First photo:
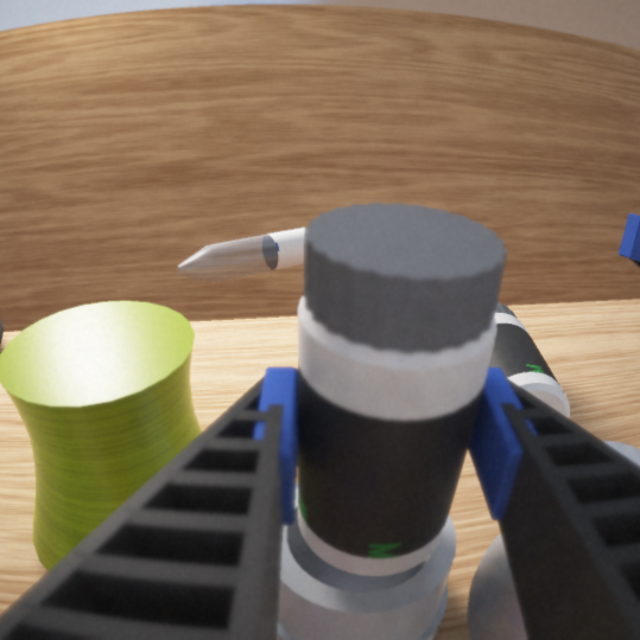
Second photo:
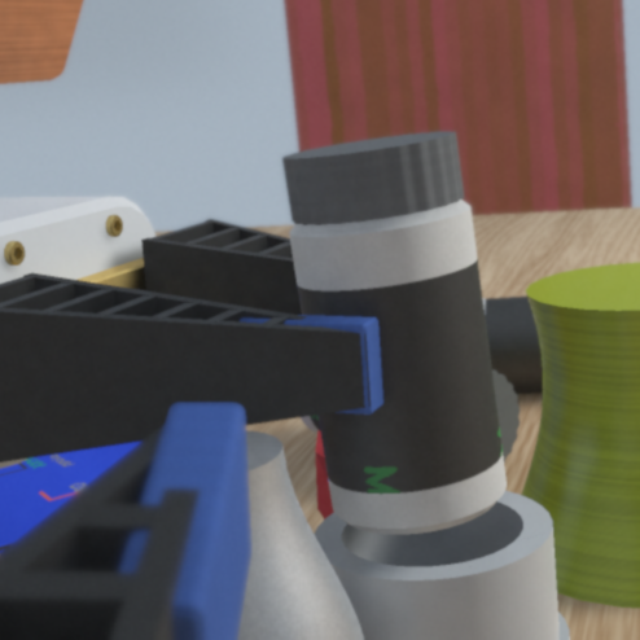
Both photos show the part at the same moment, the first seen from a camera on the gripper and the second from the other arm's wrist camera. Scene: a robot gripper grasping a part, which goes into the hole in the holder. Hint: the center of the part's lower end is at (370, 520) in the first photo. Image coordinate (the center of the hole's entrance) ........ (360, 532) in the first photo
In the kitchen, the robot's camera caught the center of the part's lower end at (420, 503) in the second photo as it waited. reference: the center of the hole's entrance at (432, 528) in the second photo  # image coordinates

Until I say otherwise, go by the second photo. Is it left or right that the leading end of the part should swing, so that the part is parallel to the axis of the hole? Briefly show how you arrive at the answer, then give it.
Leading end at (420, 503)
50 mm back along its center line: (384, 253)
If it were straight, that would be at (399, 252)
The difference has a component of 15.1 px left
At about 5.33 px/mm, that's 15.1 / 5.33 = 2.8 mm
Its top leans asin(2.8 / 50) = 3° that way, so its leading end points right
Answer: Left

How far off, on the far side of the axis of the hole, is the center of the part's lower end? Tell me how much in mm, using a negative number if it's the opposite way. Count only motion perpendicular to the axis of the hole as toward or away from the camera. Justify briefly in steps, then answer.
The second photo: leading end at (420, 503), hole at (432, 528)
The first photo: leading end at (370, 520), hole at (360, 532)
Let g be the gap along the axis, d the offset away from the second photo's camera, and s the offset to the right in the second photo
s ≈ -1.8 mm
In the second photo it looks 4.9 mm out along the axis: 0.92 g + 0.38 d = 4.9
In the first photo it looks 2.1 mm across the axis (right is positive): -0.87 d - 0.5 s = 2.1
Solving: g = 5.9 mm, d = -1.4 mm
Answer: -1.4
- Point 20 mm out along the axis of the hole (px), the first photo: (366, 474)
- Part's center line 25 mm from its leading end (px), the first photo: (381, 445)
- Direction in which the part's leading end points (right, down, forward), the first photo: [-0.02, 0.86, 0.51]
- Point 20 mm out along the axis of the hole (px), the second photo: (424, 431)
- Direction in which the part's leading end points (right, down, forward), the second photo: [0.14, 0.97, 0.19]
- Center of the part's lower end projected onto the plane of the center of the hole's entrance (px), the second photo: (423, 531)
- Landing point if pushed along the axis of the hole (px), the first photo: (369, 535)
